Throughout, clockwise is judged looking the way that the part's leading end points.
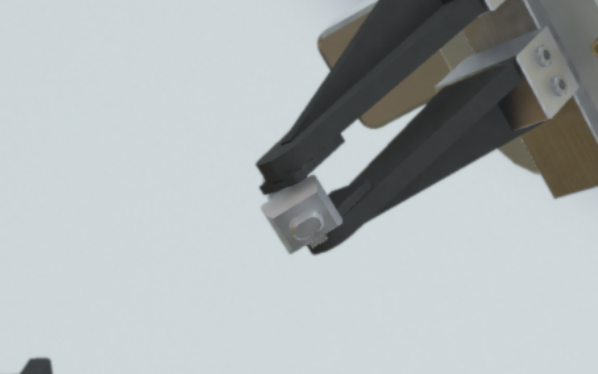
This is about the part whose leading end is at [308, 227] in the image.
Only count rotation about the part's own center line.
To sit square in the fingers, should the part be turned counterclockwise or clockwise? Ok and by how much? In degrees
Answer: 0°

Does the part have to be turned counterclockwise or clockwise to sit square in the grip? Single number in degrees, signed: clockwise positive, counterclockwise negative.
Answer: 0
